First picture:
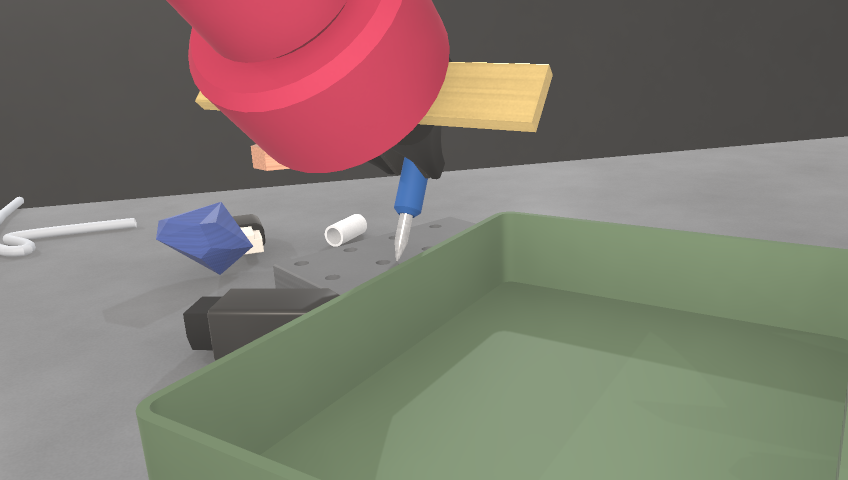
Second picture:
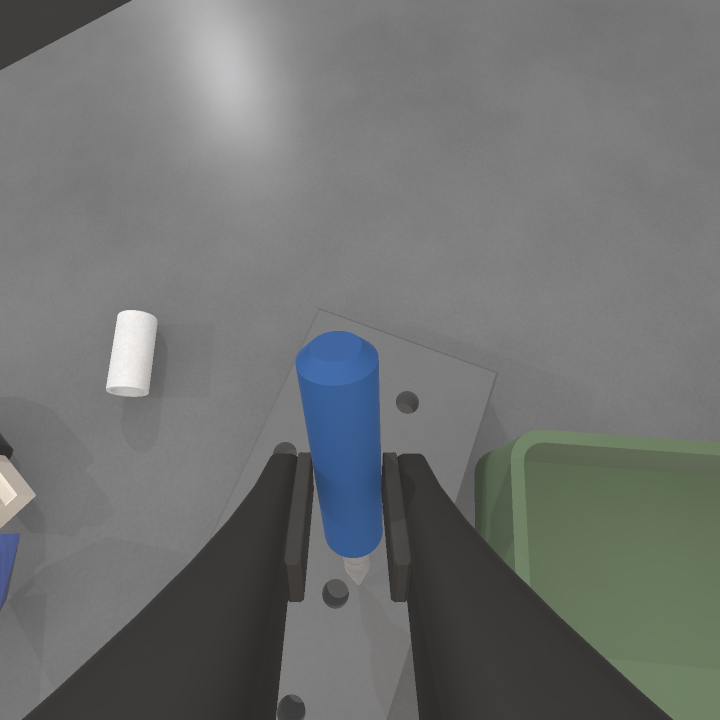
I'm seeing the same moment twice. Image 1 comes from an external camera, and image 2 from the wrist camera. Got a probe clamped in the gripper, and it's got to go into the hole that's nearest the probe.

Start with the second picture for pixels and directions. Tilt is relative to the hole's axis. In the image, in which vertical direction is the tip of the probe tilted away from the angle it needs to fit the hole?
Down
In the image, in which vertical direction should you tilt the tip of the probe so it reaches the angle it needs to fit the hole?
Up
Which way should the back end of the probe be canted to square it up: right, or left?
It should be canted right.
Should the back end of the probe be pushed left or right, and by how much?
Right, 2°
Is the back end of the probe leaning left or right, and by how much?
Left, 2°
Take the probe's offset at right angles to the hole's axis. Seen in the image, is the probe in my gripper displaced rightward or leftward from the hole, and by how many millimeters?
Rightward, 5 mm
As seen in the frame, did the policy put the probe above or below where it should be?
Above
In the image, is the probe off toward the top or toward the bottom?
Top
